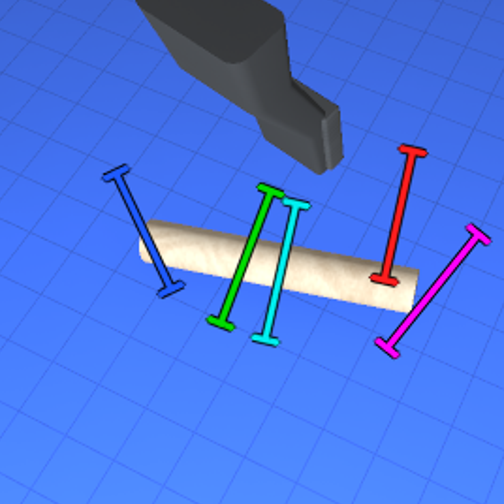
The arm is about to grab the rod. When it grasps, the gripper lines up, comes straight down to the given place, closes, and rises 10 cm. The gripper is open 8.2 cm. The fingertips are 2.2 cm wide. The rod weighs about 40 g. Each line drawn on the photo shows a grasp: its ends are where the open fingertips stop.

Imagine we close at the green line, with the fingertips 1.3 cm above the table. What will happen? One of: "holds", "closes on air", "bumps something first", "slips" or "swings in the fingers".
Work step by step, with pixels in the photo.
Open fingertips: (220, 323) and (270, 190)
Way in: clear.
The fingers overlap it by 1.1 cm from their tips.
Width at the pads: 2.3 cm
Once gripped, the pads press on it about 5° from head-on.
Weight: about 40 g
Center of mass: (280, 265), 1.9 cm horizontally from the middle of where it's gripped
The pads can hold that.
Answer: holds
